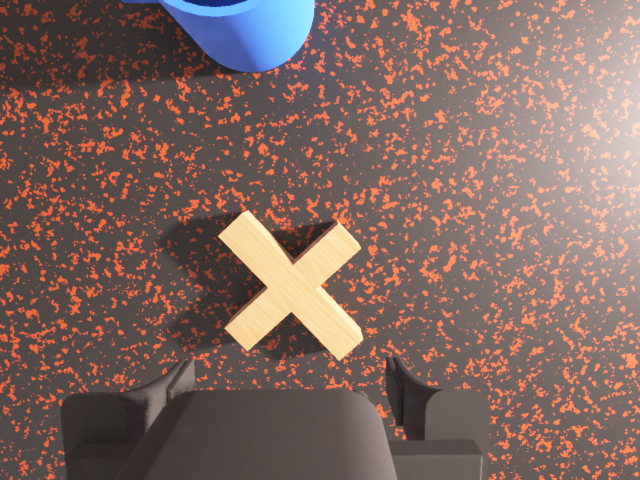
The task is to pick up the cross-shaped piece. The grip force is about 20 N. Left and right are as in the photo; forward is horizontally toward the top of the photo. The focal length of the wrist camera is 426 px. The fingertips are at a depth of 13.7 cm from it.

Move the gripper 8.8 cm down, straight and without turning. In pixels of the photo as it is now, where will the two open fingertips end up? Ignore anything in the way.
(243, 298) and (359, 297)

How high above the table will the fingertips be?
5.3 cm

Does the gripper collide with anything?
No
